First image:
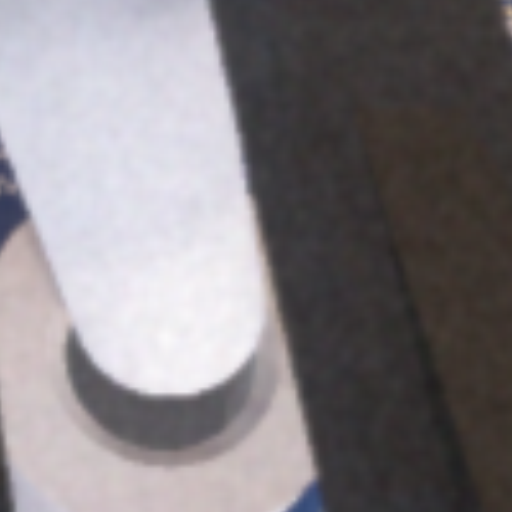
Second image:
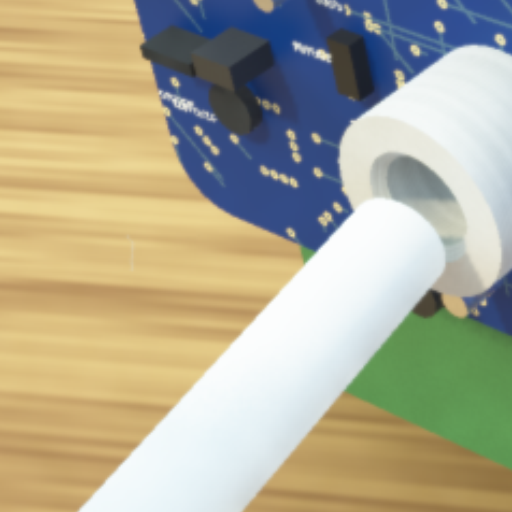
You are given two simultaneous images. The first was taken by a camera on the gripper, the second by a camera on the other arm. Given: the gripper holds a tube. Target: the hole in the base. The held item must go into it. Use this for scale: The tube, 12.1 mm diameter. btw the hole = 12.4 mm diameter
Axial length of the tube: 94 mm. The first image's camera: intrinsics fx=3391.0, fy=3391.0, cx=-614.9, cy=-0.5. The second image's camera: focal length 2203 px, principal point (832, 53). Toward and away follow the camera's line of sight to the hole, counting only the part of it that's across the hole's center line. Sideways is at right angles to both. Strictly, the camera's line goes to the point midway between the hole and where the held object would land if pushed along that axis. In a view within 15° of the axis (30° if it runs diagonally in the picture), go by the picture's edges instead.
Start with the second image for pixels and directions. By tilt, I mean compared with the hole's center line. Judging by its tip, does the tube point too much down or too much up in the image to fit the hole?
up

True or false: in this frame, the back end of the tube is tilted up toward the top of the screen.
False

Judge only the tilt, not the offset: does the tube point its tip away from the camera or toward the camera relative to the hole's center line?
Away

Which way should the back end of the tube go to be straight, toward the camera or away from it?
Away from the camera, by 7°.

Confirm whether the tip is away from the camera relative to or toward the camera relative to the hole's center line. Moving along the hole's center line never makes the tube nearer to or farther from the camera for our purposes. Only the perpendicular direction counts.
Away

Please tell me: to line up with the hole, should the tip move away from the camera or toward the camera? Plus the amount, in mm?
Toward, 1.7 mm

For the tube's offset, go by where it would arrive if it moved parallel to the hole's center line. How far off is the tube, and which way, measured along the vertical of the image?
1.7 mm toward the bottom

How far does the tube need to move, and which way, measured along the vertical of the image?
1.7 mm toward the top
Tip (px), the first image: (168, 303)
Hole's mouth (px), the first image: (162, 353)
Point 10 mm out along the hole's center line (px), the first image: (183, 317)
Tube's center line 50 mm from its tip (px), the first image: (102, 67)
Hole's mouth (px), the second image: (418, 207)
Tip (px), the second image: (399, 241)
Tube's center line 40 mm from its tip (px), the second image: (189, 480)
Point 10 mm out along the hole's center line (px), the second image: (358, 255)
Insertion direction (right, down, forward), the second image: [0.55, -0.48, 0.68]
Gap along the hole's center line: 3.8 mm
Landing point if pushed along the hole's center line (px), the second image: (421, 224)
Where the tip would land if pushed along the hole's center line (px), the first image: (160, 316)

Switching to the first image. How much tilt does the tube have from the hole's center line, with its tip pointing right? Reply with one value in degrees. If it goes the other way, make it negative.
11
